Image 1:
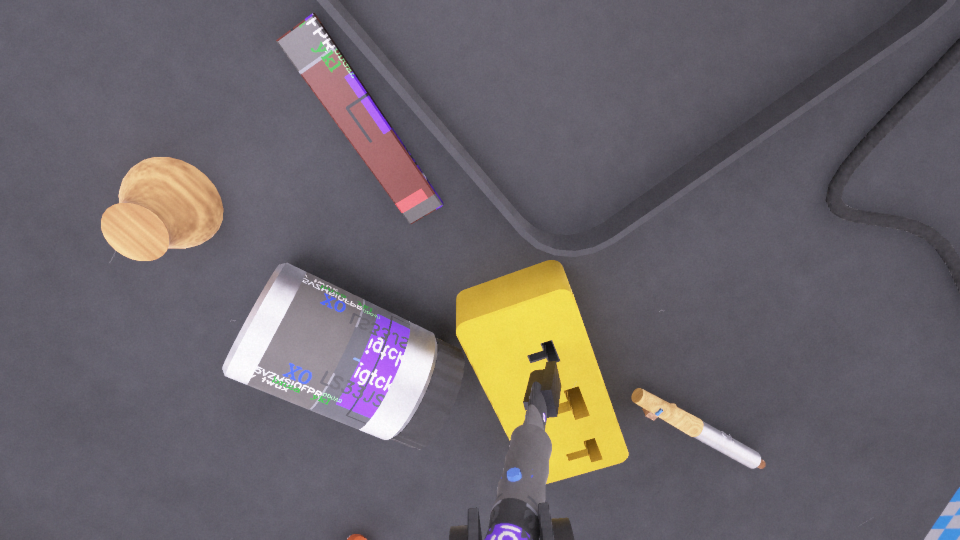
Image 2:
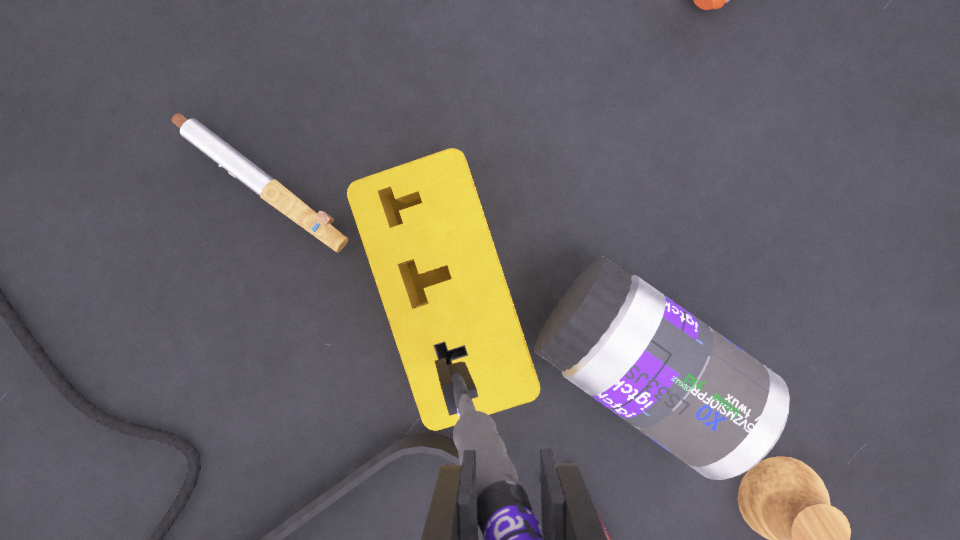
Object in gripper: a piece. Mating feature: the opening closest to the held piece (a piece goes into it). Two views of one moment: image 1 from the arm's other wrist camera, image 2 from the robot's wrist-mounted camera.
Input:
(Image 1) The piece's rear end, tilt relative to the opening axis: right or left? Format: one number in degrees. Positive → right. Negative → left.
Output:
-11
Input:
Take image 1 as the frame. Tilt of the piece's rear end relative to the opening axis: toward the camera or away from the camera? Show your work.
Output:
Tip at (545, 371)
50 mm back along its center line: (528, 456)
If it were straight, that would be at (571, 485)
The difference has a component of 29.1 px toward the camera
At about 2.39 px/mm, that's 29.1 / 2.39 = 12.2 mm
Its rear end leans asin(12.2 / 50) = 14° that way, so its tip points away from the camera
So: toward
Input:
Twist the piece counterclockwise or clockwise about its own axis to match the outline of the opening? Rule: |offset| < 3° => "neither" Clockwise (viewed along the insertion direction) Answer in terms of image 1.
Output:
counterclockwise
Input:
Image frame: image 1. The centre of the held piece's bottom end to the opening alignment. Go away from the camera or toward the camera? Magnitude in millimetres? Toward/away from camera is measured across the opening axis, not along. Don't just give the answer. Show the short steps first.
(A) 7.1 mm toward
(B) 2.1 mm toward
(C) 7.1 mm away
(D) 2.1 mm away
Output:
Image 1: tip at (545, 371), opening at (542, 355)
Image 2: tip at (450, 367), opening at (452, 354)
Let g be the gap along the axis, d the offset away from image 1's camera, and s the offset to the right in image 1
s ≈ -0.3 mm
In image 1 it looks 6.2 mm out along the axis: 0.63 g + 0.78 d = 6.2
In image 2 it looks 4.1 mm out along the axis: 0.21 g - 0.79 d + 0.57 s = 4.1
Solving: g = 12.4 mm, d = -2.1 mm
So: D
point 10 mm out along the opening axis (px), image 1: (546, 371)
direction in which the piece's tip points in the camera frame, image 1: [0.22, -0.30, 0.93]
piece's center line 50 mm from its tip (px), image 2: (479, 445)
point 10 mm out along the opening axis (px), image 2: (449, 360)
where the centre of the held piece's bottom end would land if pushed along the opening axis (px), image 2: (453, 360)
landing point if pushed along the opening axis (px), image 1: (540, 351)
